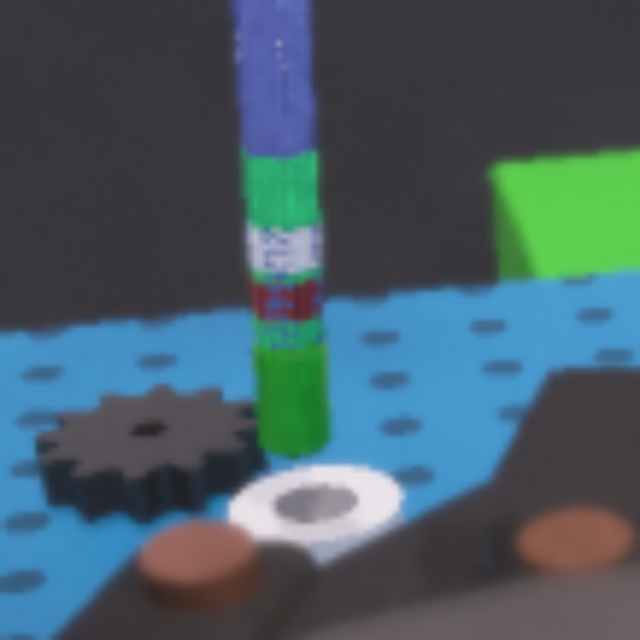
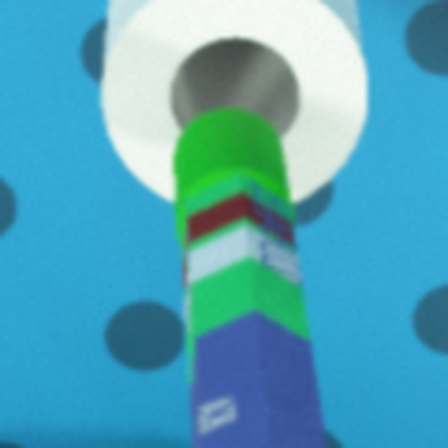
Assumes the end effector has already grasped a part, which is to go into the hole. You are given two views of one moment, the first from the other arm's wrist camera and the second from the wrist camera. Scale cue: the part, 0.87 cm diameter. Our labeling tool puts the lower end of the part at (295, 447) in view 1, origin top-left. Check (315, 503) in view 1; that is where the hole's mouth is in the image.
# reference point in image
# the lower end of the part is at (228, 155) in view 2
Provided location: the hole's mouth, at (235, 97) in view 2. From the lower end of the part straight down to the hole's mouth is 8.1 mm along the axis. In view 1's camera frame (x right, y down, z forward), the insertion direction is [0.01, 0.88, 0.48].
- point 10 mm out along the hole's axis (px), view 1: (305, 430)
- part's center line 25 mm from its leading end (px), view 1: (284, 251)
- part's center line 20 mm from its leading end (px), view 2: (239, 260)
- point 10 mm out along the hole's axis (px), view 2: (236, 150)
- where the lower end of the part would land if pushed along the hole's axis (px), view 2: (227, 112)
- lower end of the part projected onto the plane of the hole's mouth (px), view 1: (303, 506)
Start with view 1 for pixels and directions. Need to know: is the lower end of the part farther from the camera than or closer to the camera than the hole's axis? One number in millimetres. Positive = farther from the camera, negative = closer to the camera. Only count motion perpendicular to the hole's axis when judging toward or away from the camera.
0
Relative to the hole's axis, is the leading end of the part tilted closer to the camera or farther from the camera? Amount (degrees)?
1 degree closer
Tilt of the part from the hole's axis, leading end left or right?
left
